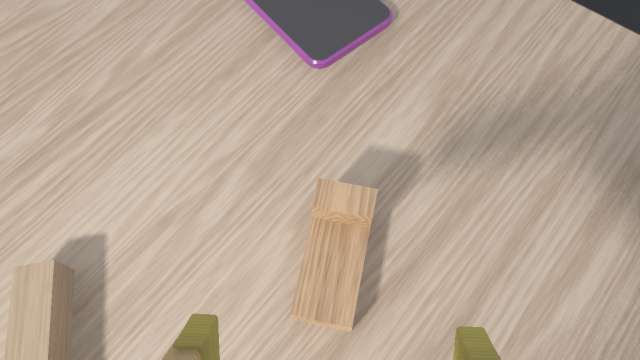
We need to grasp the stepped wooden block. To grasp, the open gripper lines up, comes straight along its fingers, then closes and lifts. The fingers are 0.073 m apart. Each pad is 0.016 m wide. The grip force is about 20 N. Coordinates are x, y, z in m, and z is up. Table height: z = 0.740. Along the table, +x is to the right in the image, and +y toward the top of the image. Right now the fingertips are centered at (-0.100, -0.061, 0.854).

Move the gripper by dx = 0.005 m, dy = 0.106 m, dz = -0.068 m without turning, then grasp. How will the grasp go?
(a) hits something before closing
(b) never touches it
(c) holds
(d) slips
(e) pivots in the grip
b

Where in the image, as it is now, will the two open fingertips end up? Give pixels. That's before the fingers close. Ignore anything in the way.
(274, 148) and (409, 153)

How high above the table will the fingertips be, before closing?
0.046 m
